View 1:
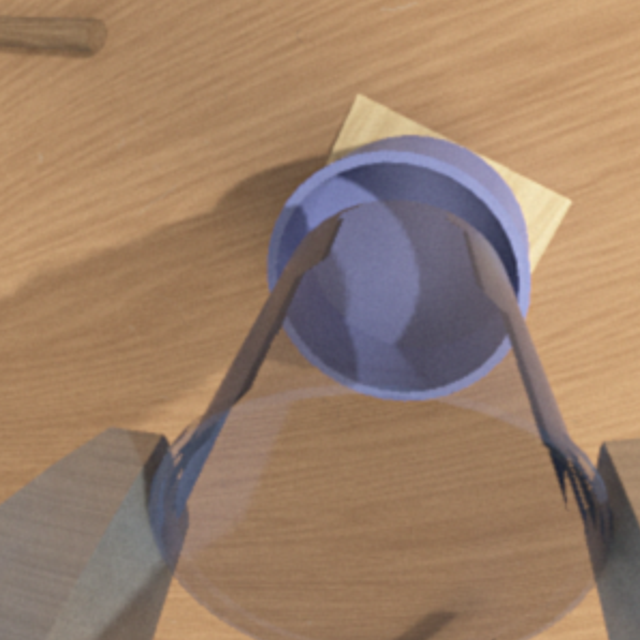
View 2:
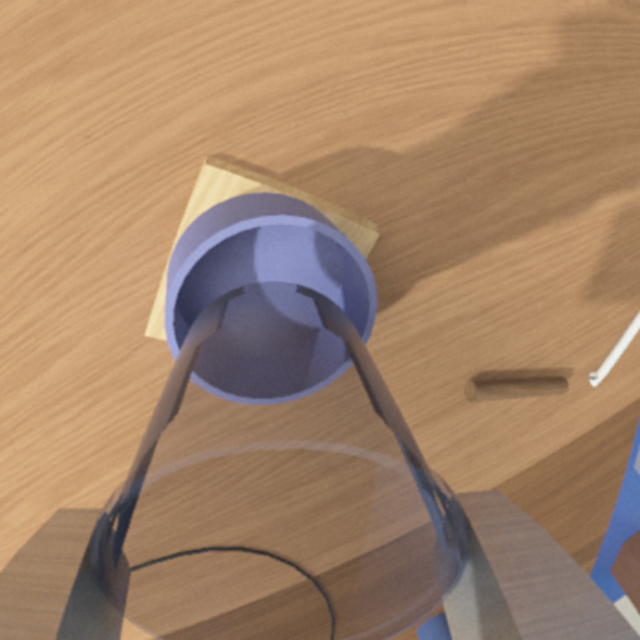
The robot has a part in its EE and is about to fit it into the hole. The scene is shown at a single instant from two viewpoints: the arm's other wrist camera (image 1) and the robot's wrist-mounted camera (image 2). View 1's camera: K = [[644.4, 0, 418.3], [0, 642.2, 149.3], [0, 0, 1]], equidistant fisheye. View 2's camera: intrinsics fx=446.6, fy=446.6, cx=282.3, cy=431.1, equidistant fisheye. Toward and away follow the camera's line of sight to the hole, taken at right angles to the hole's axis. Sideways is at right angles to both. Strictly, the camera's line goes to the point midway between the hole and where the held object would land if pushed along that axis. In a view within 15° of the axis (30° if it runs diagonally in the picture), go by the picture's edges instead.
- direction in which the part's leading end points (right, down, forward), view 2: [-0.04, -0.61, 0.80]
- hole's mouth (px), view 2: (274, 320)
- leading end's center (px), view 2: (272, 368)
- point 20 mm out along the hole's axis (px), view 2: (290, 363)

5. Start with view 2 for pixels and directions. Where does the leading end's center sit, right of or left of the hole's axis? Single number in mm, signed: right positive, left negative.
-4.2
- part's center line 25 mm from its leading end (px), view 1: (389, 388)

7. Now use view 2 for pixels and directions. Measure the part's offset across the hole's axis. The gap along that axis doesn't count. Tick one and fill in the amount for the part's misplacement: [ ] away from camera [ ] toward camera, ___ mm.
Away from camera, 1.4 mm

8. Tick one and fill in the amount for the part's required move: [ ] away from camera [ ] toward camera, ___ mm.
Toward camera, 1.4 mm
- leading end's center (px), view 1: (395, 307)
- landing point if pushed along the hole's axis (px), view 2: (260, 329)
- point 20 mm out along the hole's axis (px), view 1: (372, 322)

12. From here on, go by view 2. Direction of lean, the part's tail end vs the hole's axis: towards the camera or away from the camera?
towards
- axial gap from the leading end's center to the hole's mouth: 17.8 mm
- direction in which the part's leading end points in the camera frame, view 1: [0.00, -0.26, 0.97]
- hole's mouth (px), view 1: (393, 284)
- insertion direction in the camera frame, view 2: [-0.19, -0.68, 0.71]

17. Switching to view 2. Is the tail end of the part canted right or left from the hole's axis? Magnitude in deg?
6.9 deg left

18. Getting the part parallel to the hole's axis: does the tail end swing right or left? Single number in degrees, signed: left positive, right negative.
-6.9
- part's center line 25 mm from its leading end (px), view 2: (275, 434)
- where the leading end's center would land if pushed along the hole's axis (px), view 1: (411, 275)

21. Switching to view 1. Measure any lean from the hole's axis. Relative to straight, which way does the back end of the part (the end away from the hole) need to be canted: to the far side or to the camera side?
Camera side
